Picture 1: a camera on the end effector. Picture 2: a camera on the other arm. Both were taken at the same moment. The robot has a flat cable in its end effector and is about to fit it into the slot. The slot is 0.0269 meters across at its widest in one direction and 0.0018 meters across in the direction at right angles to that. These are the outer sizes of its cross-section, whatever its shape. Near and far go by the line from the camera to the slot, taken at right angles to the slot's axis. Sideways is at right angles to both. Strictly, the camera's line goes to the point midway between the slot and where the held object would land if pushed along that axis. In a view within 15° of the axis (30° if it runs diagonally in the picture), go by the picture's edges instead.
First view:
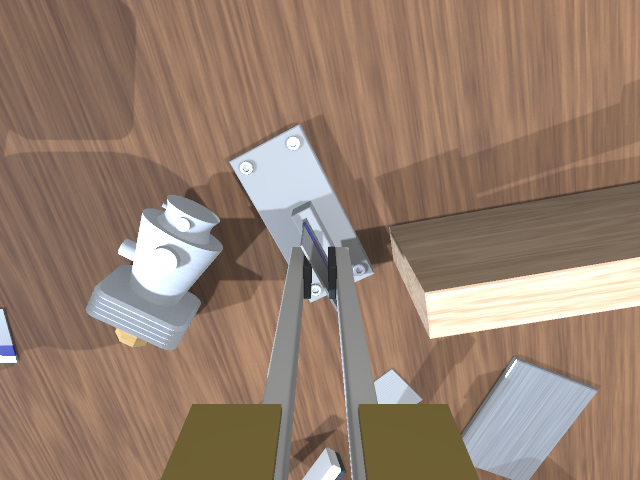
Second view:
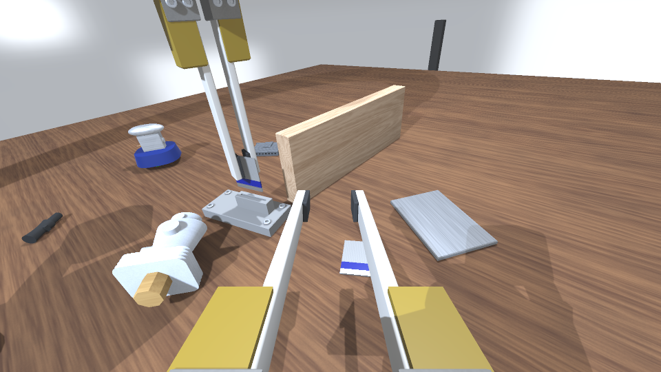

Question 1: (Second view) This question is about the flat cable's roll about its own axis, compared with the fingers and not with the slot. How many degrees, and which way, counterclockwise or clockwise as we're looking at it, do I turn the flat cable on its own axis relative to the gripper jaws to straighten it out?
27 degrees clockwise
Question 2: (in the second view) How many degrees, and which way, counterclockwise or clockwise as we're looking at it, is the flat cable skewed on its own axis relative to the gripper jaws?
27 degrees counterclockwise
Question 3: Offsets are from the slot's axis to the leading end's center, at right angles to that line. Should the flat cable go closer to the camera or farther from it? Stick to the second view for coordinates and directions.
Closer
